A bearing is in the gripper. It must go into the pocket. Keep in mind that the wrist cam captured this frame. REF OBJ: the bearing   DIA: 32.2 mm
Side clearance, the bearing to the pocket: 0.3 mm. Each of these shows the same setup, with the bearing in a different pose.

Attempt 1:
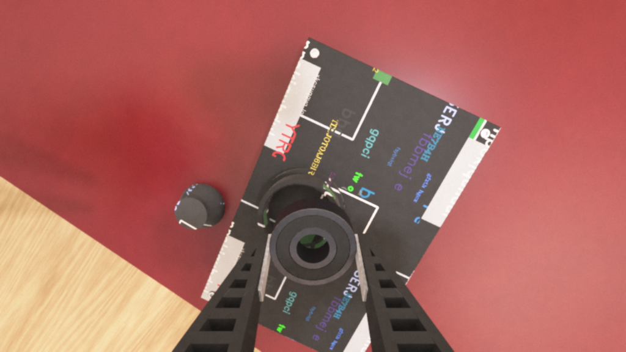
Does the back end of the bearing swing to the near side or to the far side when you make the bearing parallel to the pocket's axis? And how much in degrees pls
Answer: near side, 4.4°
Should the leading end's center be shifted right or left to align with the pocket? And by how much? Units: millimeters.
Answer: left, 8 mm

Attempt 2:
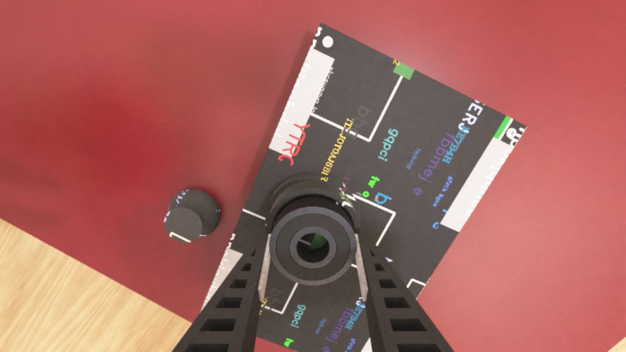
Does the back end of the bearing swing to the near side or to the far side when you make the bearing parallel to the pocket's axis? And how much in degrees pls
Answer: 0.0°
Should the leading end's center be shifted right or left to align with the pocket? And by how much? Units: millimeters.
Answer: 0 mm

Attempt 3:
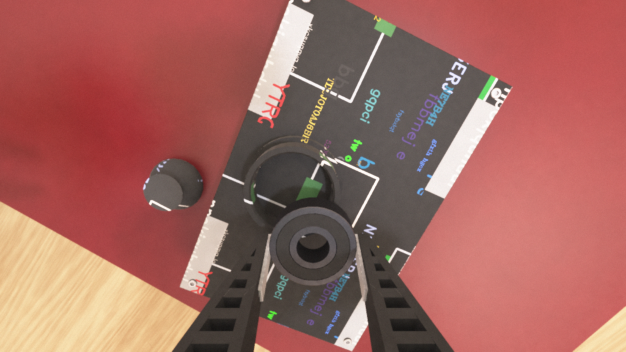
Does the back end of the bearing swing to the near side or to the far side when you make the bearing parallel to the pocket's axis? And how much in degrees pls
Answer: 0.0°
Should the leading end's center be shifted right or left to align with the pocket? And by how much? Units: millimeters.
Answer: left, 10 mm

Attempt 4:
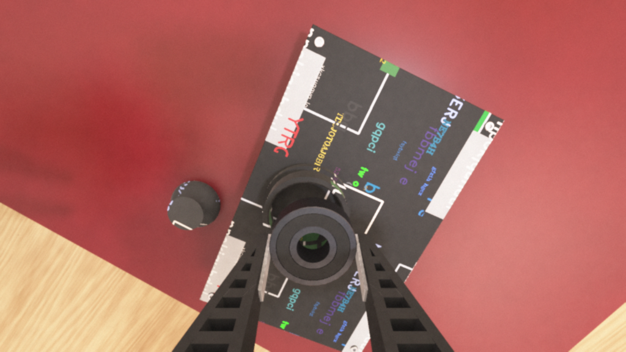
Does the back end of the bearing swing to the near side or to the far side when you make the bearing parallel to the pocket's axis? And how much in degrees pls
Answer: 0.0°
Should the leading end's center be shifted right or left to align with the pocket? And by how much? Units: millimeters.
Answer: left, 3 mm

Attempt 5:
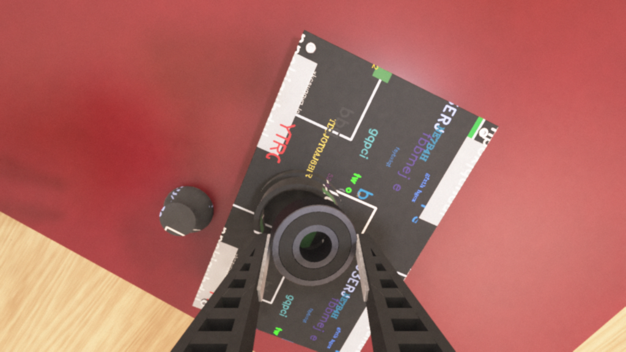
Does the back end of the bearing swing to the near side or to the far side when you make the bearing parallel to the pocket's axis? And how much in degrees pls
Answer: far side, 3.5°
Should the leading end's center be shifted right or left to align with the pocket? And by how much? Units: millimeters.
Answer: left, 6 mm

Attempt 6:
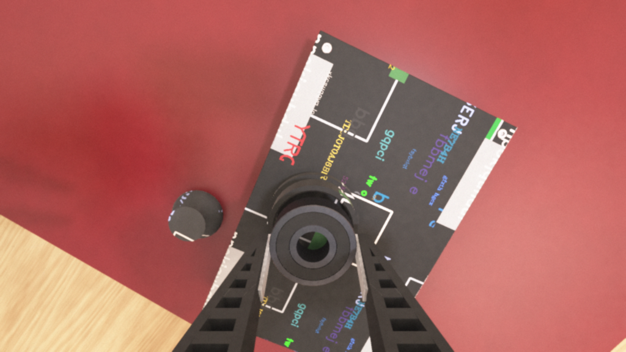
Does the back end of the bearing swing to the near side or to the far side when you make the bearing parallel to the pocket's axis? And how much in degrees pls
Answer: far side, 0.1°
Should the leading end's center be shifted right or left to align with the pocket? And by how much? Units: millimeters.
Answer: 0 mm

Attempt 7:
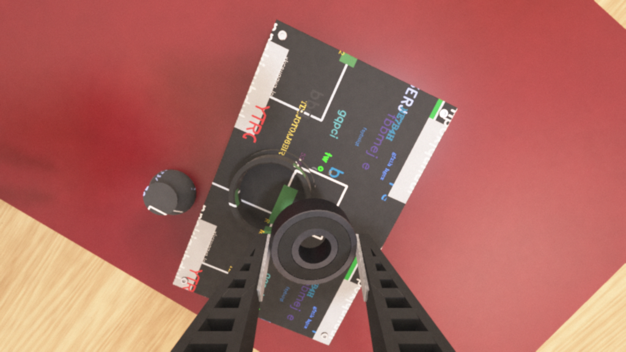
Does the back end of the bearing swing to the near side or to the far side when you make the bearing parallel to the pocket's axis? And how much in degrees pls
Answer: near side, 6.0°
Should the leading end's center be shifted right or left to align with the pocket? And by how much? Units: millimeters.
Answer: left, 21 mm

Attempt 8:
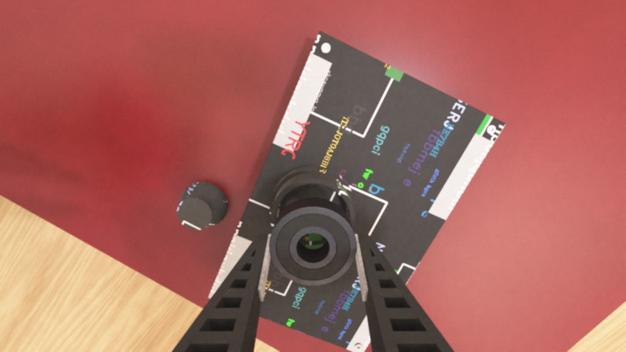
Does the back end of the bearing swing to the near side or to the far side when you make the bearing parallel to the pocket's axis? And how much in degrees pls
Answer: 0.0°
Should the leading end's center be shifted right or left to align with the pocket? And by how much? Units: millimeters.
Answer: 0 mm
